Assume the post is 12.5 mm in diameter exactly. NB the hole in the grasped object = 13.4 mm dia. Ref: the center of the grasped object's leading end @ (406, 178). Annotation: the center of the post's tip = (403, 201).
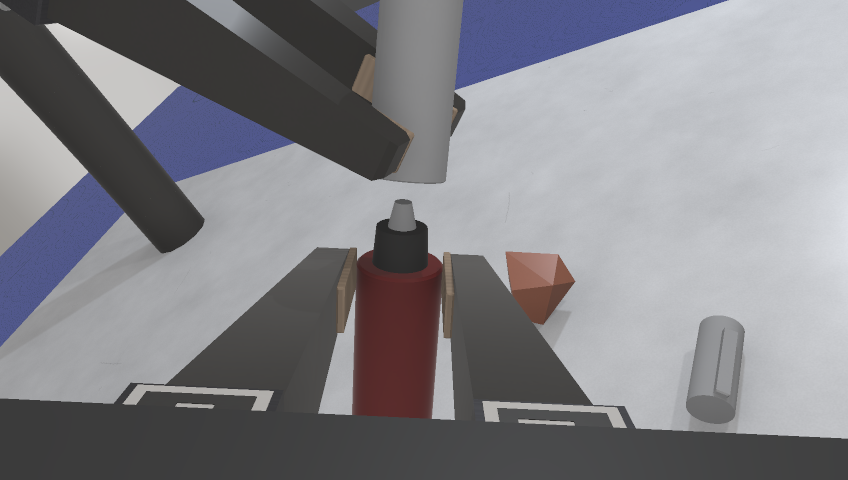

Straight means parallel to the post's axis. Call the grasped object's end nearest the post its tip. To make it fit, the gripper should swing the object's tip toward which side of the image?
Right
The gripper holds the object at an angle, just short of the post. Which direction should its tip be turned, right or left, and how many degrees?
Right, 2 degrees
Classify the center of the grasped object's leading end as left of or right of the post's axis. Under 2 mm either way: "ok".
ok
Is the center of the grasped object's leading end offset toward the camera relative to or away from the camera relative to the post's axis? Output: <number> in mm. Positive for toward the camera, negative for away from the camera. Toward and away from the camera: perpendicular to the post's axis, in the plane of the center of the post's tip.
0.3
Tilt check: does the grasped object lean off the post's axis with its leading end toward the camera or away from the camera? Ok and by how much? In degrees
toward, 10°
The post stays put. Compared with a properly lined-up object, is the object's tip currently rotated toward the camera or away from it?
The tip is rotated 10° toward the camera.
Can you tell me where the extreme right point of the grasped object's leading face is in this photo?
(445, 181)
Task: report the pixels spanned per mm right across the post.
4.6
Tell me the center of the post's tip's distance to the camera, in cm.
15.5 cm
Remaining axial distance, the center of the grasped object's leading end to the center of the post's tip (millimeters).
5.4 mm
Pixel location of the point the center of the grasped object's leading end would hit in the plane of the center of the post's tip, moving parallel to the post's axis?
(404, 202)
